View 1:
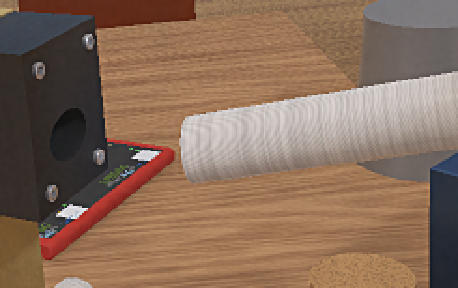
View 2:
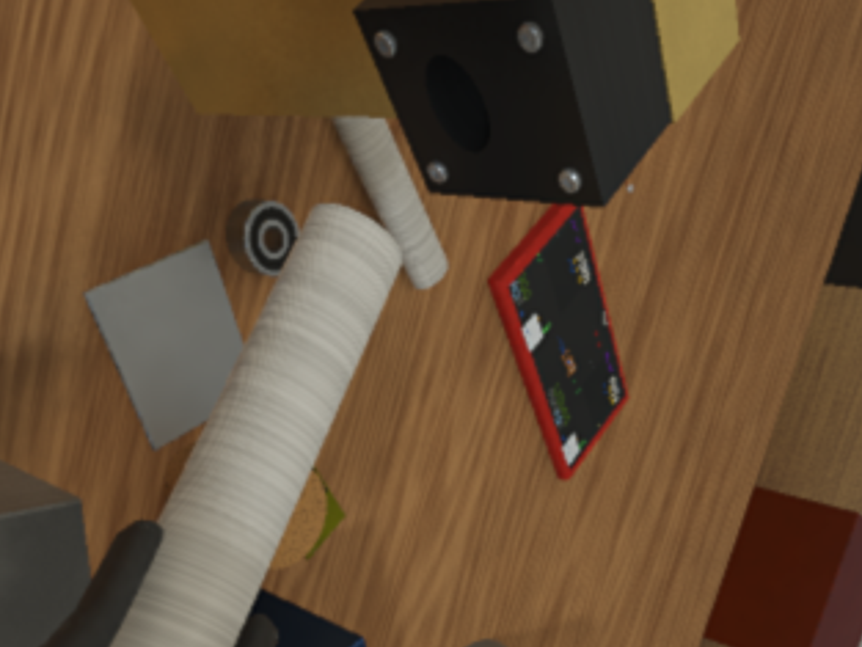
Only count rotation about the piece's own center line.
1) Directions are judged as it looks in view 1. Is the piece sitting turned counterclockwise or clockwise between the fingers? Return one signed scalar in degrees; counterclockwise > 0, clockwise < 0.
22
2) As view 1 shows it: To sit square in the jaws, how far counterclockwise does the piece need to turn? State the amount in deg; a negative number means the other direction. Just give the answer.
-22
